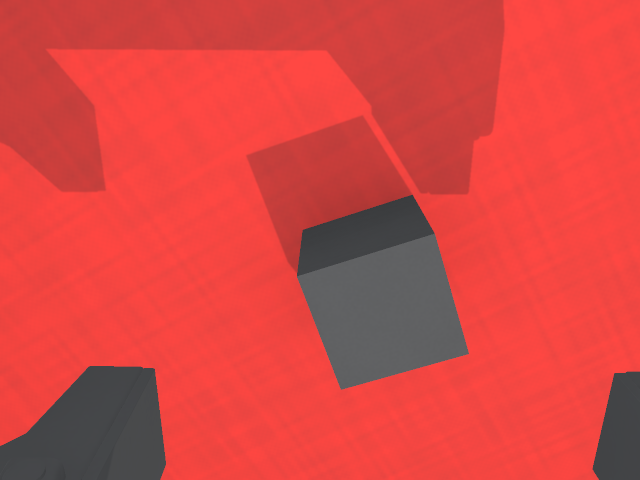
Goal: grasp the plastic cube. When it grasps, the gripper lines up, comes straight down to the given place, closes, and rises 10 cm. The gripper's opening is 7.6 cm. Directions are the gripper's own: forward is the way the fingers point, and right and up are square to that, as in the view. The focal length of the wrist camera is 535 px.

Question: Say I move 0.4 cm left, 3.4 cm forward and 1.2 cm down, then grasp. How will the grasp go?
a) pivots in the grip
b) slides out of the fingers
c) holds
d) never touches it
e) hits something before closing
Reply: c

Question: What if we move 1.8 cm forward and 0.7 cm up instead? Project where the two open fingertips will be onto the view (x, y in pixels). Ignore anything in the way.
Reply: [184, 329] and [563, 333]

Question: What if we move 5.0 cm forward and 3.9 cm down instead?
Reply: [225, 413] and [490, 416]

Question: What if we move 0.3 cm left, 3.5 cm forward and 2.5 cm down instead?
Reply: [199, 405] and [502, 409]
